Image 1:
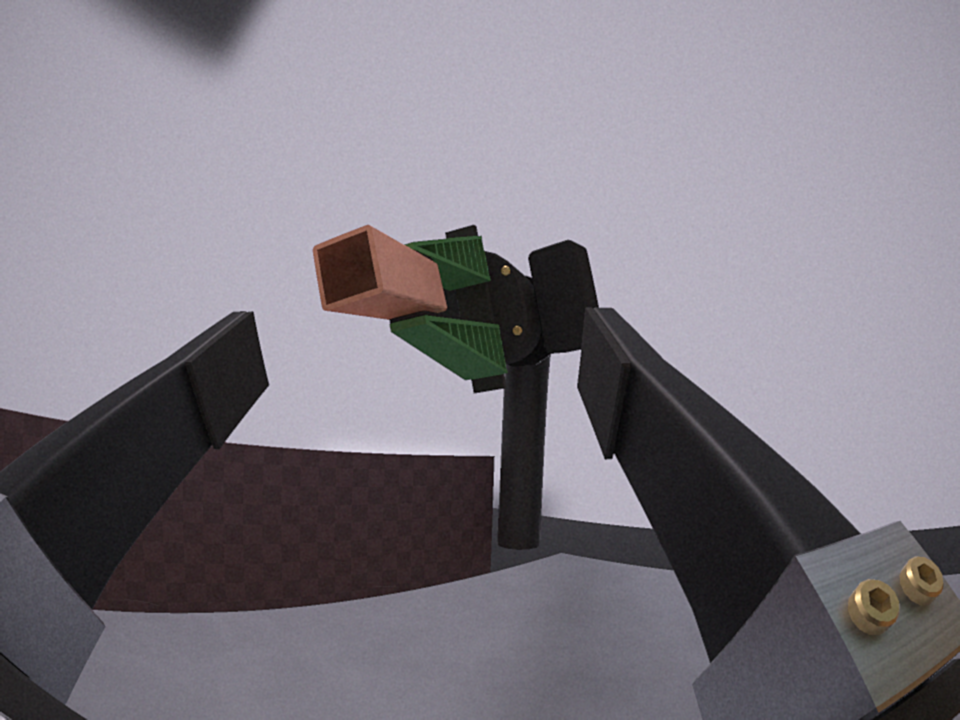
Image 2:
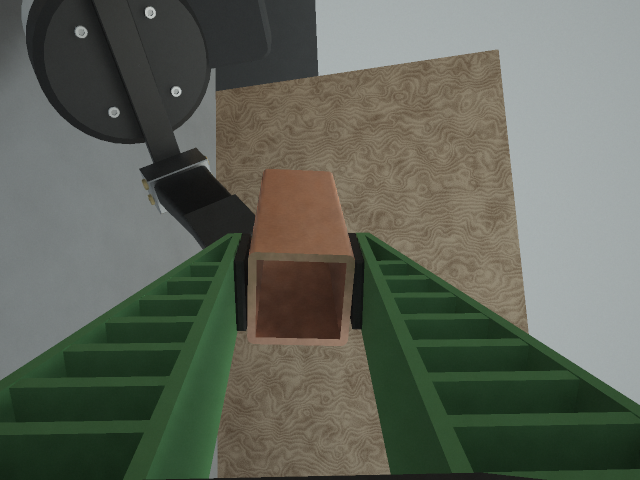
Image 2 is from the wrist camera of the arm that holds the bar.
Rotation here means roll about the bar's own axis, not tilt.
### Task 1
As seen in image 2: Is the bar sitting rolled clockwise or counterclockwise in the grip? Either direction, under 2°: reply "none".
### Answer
Clockwise
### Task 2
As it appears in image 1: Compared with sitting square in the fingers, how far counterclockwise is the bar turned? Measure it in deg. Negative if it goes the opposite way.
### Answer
3
